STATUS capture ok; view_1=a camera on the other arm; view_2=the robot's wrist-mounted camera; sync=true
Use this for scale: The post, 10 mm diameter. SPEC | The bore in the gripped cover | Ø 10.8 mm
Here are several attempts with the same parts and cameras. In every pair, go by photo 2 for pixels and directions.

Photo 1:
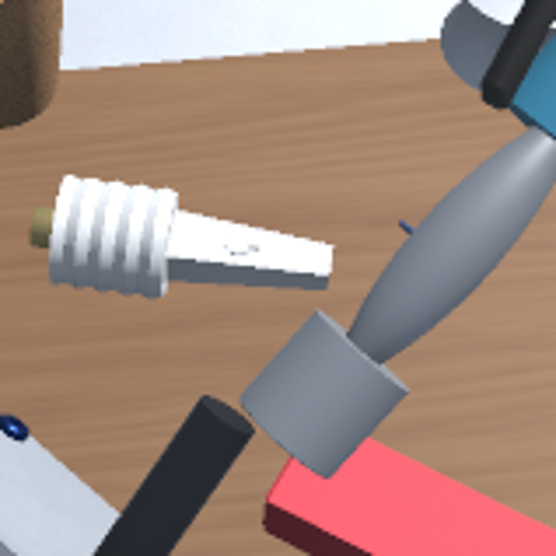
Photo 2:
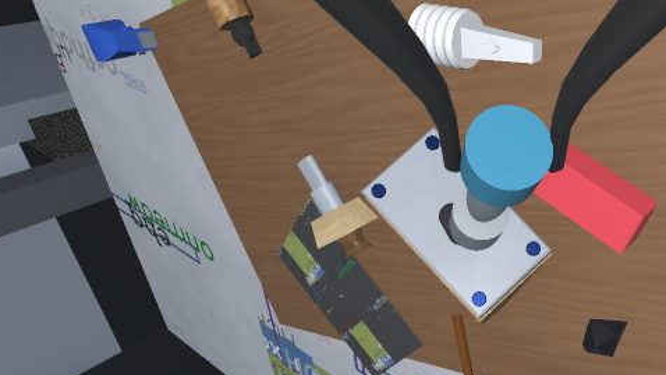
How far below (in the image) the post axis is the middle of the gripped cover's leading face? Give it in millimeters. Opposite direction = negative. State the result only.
+4
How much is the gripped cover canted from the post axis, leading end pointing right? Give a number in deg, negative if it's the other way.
-9
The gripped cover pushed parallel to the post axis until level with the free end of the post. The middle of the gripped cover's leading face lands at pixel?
(475, 225)
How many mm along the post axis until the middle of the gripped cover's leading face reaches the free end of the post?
2 mm

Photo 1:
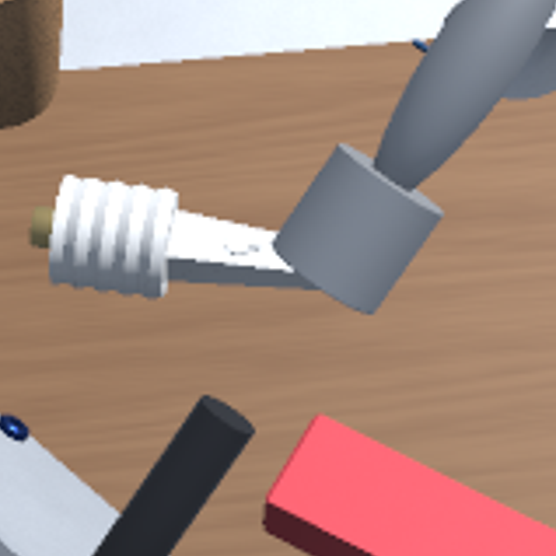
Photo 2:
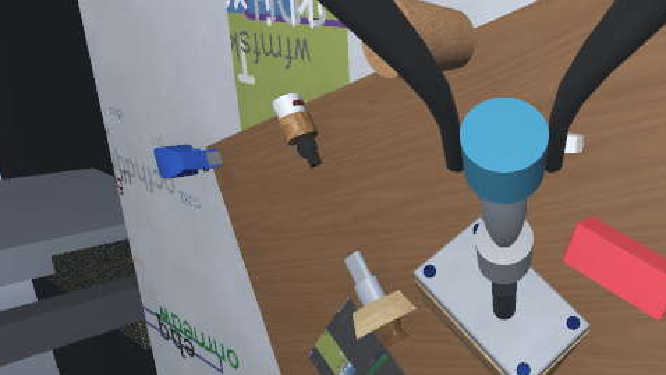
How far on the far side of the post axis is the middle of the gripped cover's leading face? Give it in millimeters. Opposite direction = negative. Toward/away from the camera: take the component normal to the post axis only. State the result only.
0
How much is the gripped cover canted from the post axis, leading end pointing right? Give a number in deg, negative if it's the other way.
0
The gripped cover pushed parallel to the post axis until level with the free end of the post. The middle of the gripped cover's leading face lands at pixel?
(504, 284)
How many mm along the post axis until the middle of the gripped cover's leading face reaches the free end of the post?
26 mm

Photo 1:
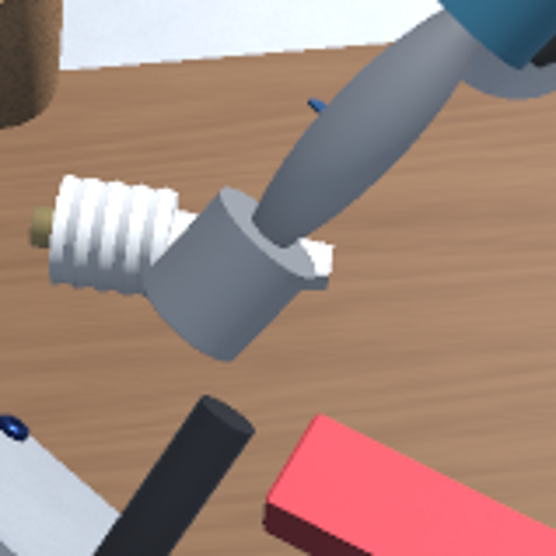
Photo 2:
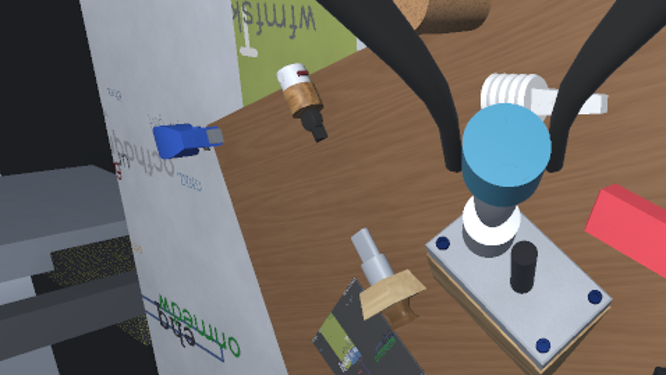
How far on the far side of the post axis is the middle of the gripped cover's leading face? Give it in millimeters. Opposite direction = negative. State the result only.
+4
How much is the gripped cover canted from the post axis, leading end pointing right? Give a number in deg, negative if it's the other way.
-5
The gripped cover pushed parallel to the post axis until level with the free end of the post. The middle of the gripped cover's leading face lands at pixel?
(489, 243)
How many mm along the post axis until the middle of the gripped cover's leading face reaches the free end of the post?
10 mm

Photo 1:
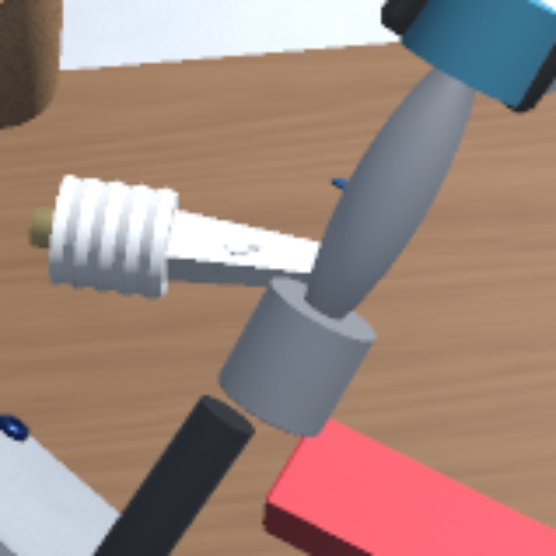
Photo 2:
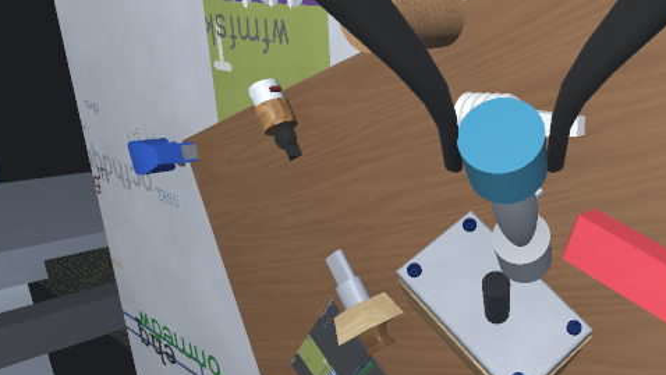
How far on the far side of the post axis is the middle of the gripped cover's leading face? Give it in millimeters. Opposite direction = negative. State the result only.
+9
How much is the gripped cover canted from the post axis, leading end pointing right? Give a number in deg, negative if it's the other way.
+6
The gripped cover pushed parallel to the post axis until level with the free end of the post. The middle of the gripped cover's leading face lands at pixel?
(525, 260)
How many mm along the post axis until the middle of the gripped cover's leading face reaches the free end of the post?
2 mm

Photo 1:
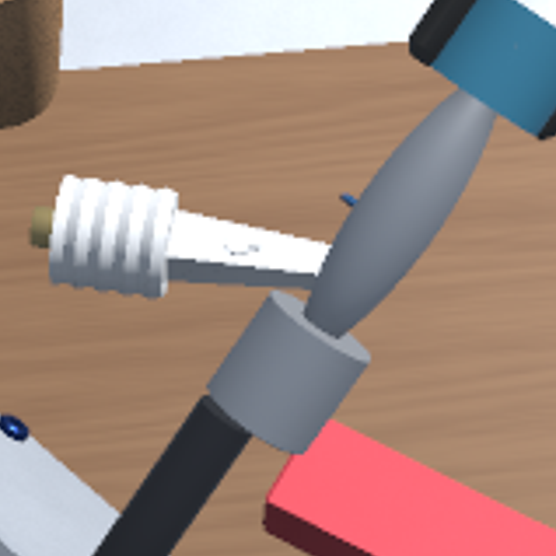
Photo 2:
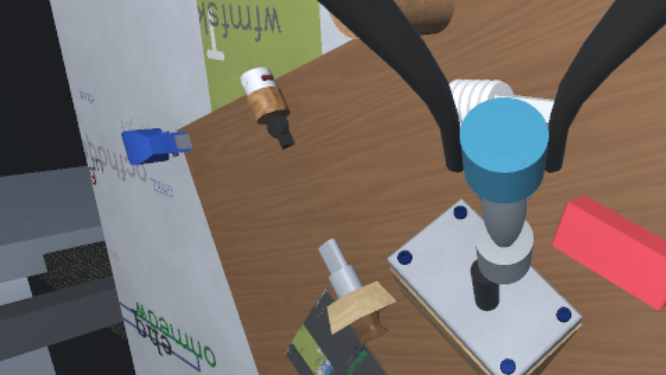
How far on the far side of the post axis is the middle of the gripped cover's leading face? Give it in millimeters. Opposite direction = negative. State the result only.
+4
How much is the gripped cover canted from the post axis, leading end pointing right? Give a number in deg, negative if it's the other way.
0
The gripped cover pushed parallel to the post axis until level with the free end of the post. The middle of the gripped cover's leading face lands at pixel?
(504, 259)
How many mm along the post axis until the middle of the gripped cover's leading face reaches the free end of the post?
0 mm

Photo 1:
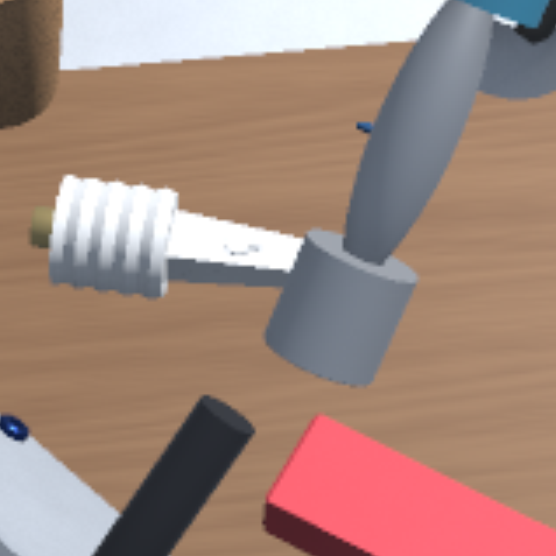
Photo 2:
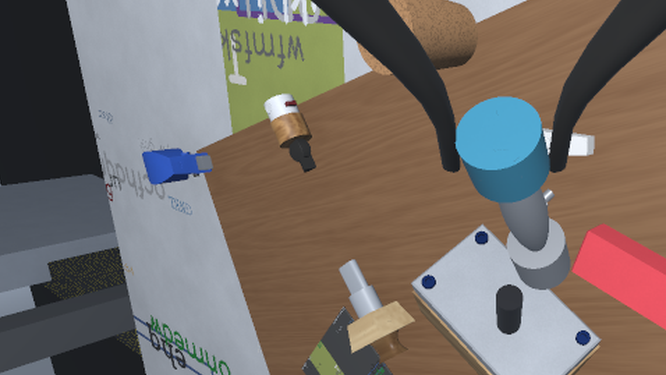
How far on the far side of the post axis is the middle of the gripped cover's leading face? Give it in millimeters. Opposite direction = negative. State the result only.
+9
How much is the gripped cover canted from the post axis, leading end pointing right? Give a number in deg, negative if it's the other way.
+12
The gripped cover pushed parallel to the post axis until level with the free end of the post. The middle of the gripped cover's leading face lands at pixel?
(541, 278)
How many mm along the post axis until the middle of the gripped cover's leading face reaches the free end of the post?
13 mm
